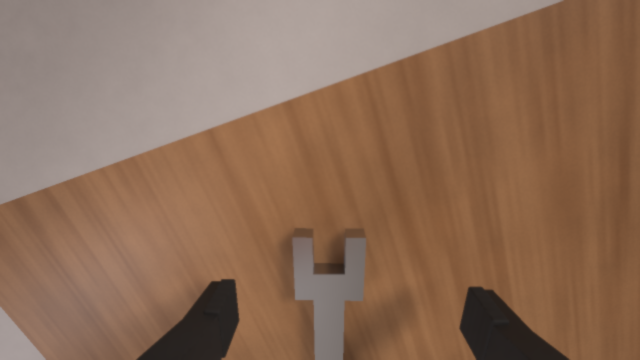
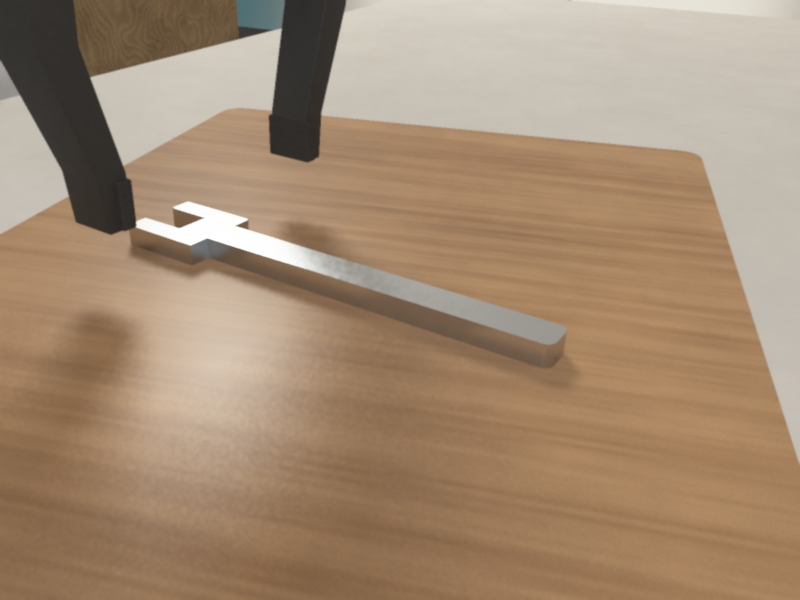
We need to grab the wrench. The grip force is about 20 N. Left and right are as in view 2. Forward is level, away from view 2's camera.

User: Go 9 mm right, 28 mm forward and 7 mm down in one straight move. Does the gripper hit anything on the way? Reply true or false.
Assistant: false
